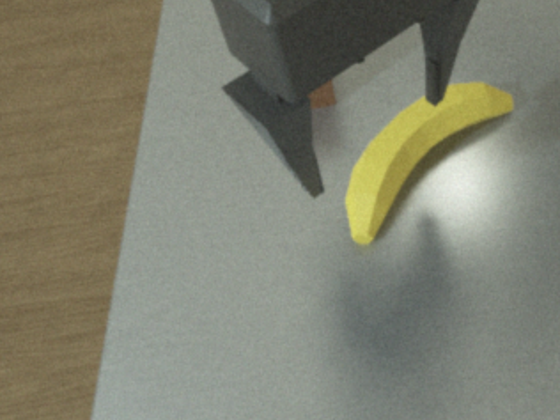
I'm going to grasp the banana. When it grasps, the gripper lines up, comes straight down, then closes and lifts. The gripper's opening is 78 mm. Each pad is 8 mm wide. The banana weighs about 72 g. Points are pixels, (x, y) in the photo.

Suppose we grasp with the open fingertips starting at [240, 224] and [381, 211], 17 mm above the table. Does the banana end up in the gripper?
No.
